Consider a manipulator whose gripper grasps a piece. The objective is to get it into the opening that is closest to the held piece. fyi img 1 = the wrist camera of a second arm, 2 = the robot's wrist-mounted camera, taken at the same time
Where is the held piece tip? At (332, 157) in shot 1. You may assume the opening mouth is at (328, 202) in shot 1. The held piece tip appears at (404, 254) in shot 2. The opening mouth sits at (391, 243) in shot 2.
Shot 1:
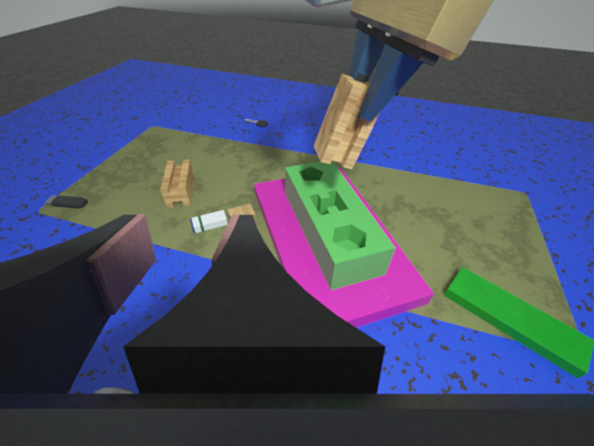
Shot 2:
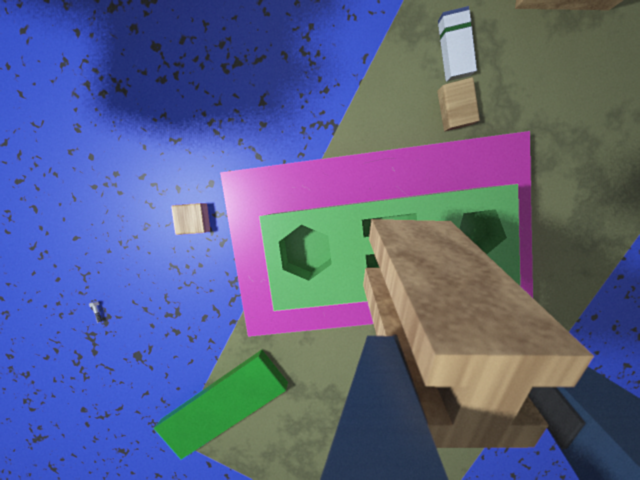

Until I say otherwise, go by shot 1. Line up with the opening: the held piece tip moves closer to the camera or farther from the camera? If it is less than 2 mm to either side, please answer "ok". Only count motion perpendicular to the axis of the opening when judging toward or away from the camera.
farther
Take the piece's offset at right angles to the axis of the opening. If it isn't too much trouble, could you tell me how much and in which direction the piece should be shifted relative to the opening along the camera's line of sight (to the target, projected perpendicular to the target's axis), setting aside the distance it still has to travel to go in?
7.4 mm away from the camera
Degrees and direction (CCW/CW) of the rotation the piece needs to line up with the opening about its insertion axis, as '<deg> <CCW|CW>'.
9 CCW
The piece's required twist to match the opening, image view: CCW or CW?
CCW
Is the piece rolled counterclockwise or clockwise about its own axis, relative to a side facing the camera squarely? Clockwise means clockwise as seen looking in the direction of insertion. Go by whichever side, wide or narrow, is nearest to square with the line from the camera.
counterclockwise
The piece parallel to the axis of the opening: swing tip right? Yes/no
yes
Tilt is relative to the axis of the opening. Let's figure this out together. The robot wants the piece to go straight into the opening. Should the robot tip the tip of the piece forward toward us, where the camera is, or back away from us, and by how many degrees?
Back away from us, 10 degrees.
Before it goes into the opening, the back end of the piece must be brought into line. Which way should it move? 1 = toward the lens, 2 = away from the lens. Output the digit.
1
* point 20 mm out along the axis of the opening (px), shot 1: (330, 186)
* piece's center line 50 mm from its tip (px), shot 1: (356, 101)
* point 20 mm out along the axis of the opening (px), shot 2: (398, 248)
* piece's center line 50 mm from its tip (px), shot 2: (462, 356)
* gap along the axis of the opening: 0.0585 m
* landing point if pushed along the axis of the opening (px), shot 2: (380, 236)
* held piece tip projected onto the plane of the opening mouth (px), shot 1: (326, 206)
